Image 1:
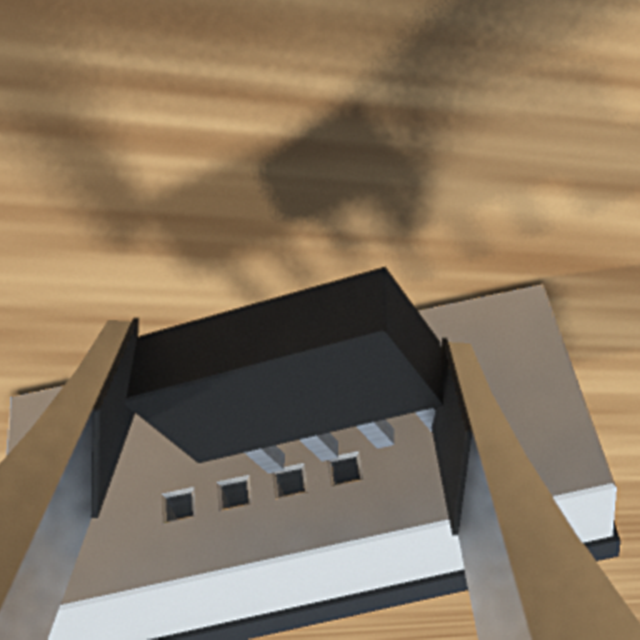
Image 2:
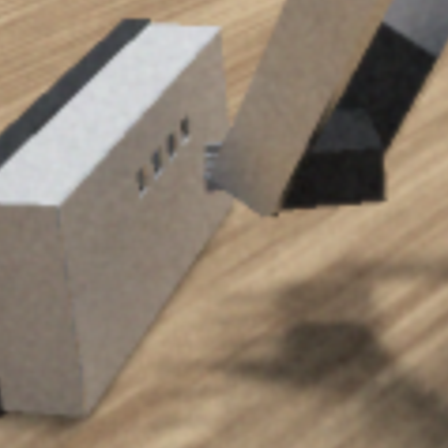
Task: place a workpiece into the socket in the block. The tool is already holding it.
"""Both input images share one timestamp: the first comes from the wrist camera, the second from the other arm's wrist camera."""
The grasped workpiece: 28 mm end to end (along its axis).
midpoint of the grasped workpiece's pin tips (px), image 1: (357, 444)
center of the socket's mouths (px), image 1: (262, 486)
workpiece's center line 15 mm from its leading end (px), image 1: (305, 390)
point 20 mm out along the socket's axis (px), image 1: (230, 410)
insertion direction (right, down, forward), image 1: [0.11, 0.67, 0.74]
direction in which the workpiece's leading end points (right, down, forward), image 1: [0.40, 0.58, 0.71]
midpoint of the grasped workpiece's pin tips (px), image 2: (205, 166)
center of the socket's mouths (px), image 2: (165, 154)
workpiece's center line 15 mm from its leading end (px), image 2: (295, 159)
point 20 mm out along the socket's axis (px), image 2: (274, 157)
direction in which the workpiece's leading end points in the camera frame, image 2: [-0.99, 0.08, -0.09]
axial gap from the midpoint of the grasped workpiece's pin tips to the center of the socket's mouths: 12.4 mm
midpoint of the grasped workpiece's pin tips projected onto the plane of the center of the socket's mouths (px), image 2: (135, 164)
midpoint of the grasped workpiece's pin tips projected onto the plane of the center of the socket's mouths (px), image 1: (369, 491)
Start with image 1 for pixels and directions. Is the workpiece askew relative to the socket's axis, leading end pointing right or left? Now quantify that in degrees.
right, 17°
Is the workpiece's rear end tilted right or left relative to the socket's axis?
left
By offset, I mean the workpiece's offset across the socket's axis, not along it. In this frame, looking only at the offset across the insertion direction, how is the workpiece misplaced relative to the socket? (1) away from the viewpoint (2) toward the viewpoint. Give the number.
2
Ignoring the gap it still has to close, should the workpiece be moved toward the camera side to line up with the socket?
No
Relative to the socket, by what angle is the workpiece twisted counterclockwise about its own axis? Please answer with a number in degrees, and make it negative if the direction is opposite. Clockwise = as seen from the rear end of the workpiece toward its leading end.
-10
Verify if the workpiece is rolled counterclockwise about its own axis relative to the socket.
no
